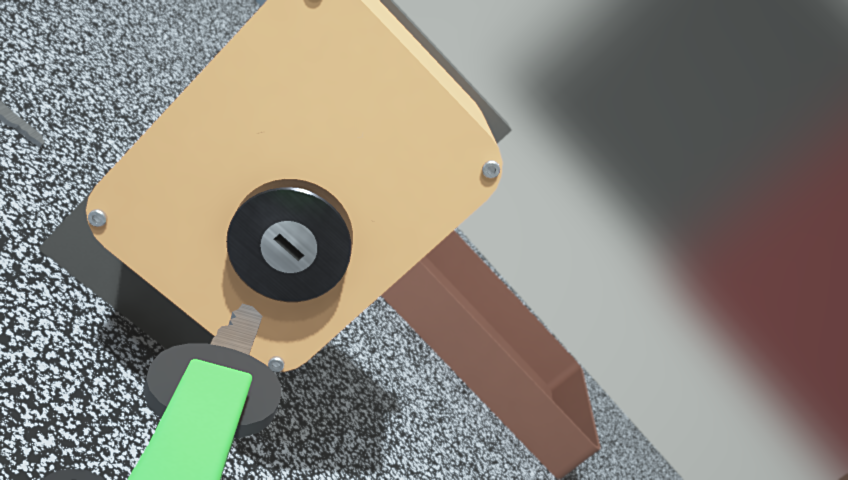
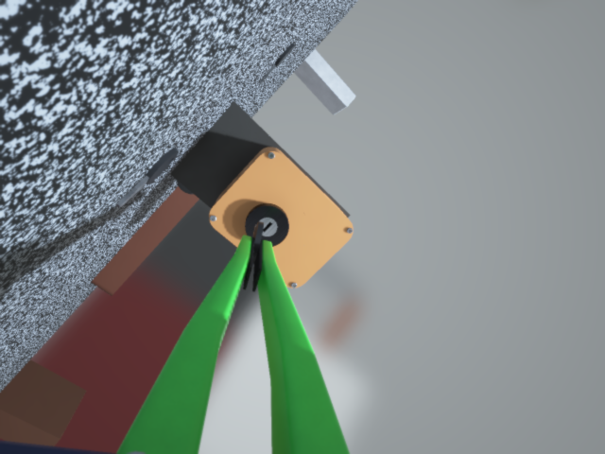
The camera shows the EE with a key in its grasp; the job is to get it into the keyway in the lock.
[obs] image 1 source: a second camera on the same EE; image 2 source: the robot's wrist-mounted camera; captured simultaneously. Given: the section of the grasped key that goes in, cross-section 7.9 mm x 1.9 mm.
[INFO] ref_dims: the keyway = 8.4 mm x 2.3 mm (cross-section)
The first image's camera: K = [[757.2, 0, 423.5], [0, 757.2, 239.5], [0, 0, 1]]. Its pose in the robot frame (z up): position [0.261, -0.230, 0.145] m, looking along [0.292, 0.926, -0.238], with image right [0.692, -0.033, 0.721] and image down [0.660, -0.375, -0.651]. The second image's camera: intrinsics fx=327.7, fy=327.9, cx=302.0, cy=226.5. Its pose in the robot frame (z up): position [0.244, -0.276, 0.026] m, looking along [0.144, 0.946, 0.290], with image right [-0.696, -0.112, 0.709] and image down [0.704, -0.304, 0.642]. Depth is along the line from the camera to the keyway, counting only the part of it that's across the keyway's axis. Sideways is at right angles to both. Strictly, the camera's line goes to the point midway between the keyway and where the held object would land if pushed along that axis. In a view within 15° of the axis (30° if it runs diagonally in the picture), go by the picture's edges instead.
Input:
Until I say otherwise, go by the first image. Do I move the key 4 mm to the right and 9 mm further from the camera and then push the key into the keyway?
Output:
No. That move goes the wrong way. Twist the key 27° clockwise, as seen from its rear end. Shift the key 4 mm to the right and 9 mm nearer to the camera. Then slide it straight in.
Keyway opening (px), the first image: (289, 247)
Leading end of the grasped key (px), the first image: (246, 308)
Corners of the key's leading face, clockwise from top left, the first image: (242, 303), (252, 306), (250, 313), (240, 310)
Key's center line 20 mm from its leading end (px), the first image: (228, 354)
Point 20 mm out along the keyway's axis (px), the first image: (277, 281)
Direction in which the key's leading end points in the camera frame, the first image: [-0.03, -0.38, 0.93]
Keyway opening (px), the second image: (267, 227)
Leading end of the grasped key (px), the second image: (256, 226)
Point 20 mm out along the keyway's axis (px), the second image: (267, 236)
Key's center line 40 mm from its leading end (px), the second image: (254, 249)
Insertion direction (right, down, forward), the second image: [-0.11, -0.30, 0.95]
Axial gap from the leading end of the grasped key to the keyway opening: 20 mm
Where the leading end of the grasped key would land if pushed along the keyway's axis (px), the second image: (257, 217)
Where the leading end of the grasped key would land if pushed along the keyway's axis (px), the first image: (261, 272)
